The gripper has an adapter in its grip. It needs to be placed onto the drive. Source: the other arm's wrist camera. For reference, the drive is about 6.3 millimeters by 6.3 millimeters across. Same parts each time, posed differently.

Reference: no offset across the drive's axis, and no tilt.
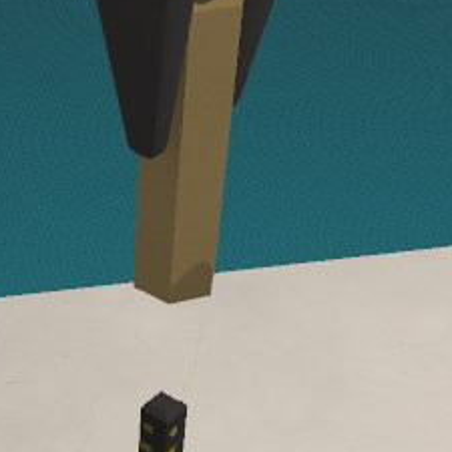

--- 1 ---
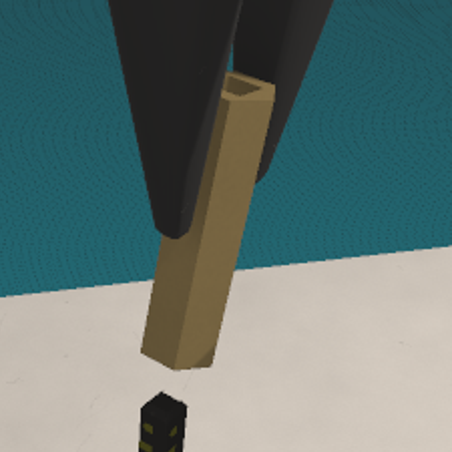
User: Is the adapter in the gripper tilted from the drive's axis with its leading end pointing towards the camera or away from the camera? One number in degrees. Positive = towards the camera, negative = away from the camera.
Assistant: 7.8
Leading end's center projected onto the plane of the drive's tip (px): (173, 397)

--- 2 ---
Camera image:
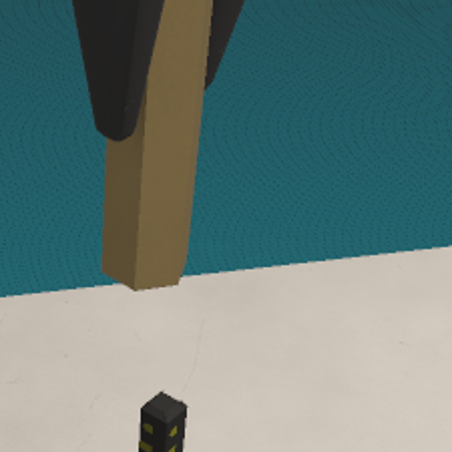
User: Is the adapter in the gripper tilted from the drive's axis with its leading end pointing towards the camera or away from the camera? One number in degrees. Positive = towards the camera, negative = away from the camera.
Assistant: 1.0
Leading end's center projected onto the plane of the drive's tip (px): (136, 404)

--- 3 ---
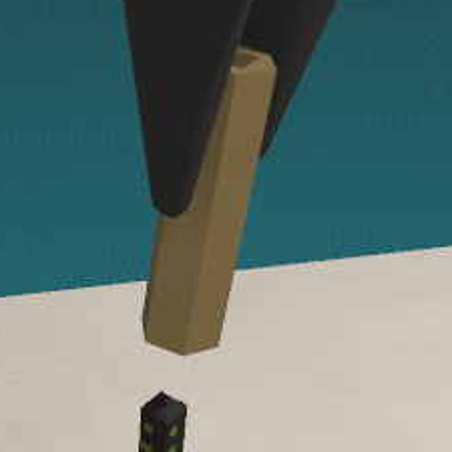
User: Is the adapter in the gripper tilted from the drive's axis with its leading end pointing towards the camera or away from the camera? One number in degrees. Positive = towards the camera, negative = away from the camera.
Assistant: 6.7
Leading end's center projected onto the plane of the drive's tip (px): (173, 406)

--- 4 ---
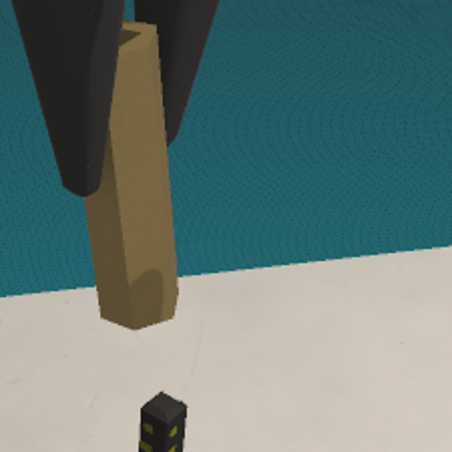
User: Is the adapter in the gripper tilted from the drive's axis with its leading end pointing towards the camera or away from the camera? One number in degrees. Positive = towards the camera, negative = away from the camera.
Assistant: 1.5
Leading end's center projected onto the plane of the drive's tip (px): (135, 388)

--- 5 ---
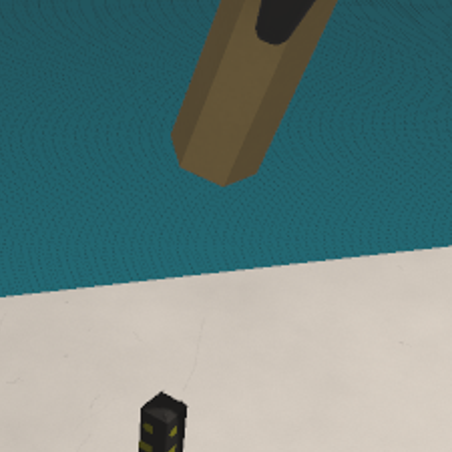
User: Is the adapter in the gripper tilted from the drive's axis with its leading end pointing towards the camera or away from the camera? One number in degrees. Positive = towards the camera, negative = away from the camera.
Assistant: -8.6
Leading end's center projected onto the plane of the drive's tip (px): (189, 388)

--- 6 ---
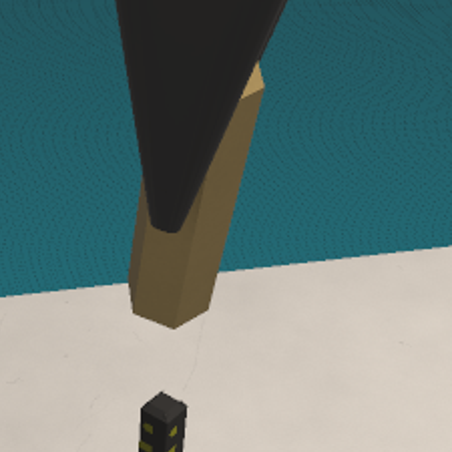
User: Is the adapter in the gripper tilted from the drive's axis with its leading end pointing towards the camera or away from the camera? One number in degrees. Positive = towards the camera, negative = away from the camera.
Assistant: -15.6
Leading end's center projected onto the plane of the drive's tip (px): (159, 404)

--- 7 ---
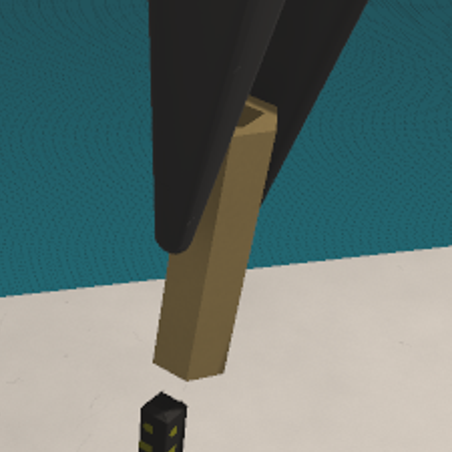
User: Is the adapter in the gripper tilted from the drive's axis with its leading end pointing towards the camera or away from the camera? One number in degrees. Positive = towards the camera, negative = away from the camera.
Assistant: -0.4
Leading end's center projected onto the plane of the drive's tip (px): (186, 393)
